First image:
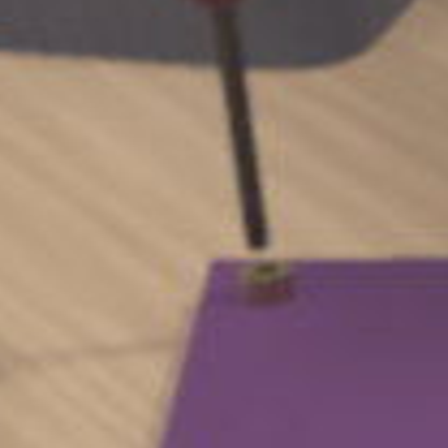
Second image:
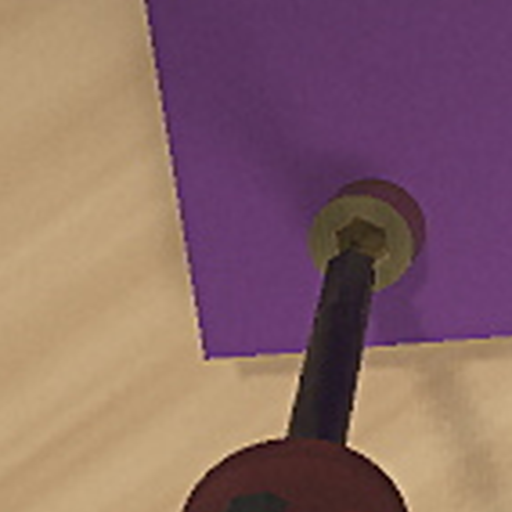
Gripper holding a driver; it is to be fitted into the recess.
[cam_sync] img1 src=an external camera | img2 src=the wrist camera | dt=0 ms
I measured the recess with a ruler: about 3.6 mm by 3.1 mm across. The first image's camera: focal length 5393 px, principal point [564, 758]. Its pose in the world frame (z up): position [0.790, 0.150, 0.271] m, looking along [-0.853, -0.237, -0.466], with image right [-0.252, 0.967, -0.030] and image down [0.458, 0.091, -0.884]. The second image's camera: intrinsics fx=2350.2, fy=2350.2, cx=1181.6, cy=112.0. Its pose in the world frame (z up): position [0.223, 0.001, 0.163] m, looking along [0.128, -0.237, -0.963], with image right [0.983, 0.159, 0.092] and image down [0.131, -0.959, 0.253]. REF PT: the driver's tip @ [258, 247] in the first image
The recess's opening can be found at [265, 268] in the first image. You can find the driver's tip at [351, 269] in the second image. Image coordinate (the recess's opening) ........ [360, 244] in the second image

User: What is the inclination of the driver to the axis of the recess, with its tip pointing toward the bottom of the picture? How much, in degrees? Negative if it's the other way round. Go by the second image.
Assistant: -3

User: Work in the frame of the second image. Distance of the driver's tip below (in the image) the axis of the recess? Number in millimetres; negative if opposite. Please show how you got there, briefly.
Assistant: Tip at [351, 269], recess at [360, 244]
Gap along the axis ≈ 2.9 mm
Pushed straight in, it lands at [362, 255]
Its miss has a component of 11.2 px toward the bottom of the picture
Scale that way ≈ 14.38 px/mm
Offset = 11.2 / 14.38 = 0.8 mm
Answer: +0.8
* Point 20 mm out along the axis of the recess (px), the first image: [256, 120]
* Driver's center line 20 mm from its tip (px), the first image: [238, 109]
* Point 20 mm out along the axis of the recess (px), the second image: [276, 349]
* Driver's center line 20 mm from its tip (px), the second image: [326, 391]
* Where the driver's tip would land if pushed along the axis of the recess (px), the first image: [259, 269]
